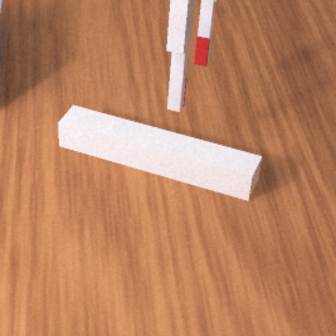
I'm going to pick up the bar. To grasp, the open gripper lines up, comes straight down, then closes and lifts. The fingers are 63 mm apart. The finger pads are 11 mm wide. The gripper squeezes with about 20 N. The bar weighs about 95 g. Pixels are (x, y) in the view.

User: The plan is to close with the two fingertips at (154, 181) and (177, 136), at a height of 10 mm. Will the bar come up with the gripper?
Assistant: Yes
